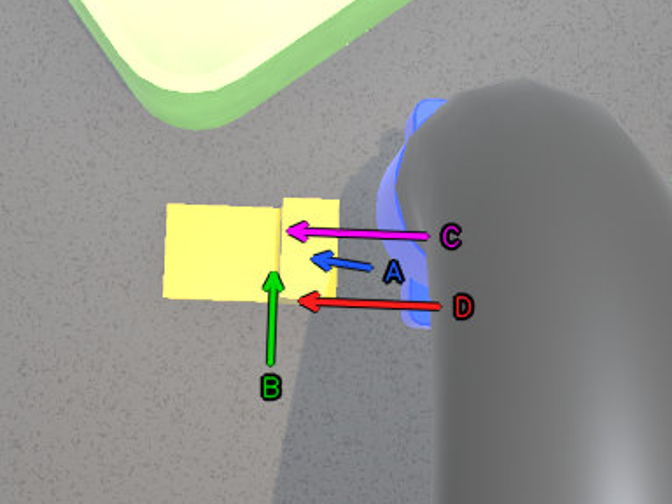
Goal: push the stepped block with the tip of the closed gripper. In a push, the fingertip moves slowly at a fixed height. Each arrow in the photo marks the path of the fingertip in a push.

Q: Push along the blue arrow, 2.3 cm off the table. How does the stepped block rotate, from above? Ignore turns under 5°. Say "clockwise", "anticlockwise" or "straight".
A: straight
